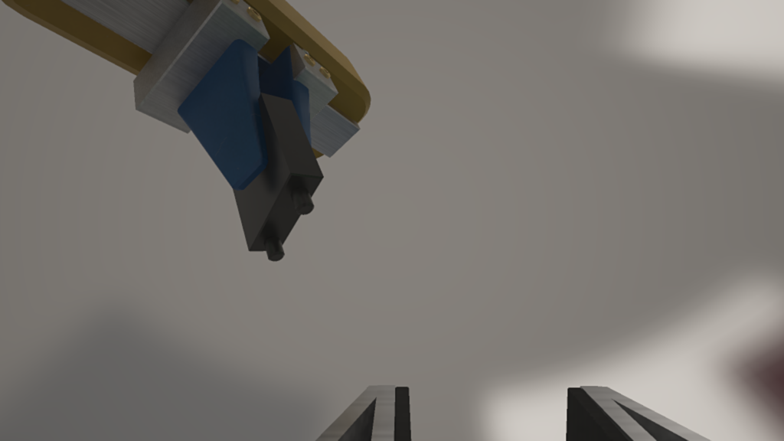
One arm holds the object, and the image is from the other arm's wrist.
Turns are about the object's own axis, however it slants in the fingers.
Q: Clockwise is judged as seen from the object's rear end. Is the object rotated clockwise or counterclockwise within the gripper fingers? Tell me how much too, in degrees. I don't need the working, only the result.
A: clockwise, 19°
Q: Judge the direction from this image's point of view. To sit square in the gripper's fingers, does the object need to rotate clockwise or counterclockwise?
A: clockwise
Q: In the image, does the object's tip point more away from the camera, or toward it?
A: toward
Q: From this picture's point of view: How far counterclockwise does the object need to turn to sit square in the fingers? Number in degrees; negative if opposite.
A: -19
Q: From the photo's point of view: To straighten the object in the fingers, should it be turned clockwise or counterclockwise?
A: clockwise
